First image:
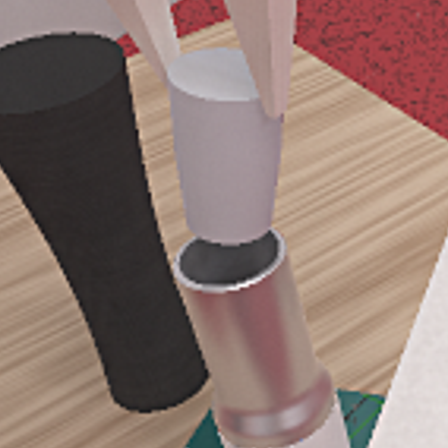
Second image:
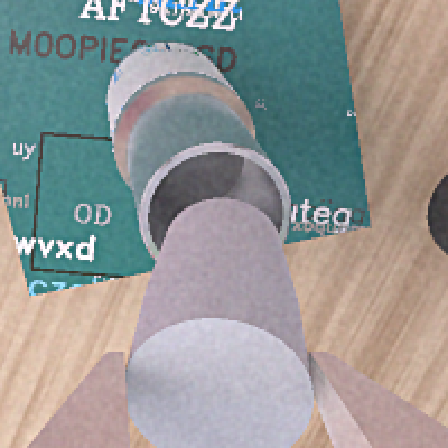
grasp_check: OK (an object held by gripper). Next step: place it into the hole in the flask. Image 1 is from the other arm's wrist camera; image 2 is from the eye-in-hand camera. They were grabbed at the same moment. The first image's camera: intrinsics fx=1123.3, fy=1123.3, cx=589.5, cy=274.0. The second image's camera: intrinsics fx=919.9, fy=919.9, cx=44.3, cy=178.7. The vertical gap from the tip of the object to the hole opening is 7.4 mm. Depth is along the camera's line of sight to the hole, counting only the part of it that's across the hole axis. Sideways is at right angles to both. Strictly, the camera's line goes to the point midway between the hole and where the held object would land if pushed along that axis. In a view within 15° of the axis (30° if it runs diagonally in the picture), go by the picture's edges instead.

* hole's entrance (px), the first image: (229, 254)
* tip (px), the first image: (229, 220)
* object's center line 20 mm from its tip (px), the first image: (228, 142)
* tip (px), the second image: (222, 249)
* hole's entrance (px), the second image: (215, 216)
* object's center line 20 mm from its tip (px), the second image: (219, 321)
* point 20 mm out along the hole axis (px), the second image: (235, 263)
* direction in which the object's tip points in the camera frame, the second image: [0.19, -0.43, 0.88]
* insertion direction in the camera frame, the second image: [0.03, -0.30, 0.95]
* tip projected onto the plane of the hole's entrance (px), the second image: (215, 232)
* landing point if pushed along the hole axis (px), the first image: (237, 246)
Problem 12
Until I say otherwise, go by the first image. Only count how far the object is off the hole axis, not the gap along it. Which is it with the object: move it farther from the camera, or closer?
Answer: Move it closer to the camera, 1.9 mm.
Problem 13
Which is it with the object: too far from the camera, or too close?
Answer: Too far from the camera, 1.9 mm.
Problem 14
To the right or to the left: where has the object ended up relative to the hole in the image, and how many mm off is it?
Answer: To the right, 2.1 mm
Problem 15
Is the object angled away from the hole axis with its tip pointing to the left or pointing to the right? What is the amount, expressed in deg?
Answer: 13° left
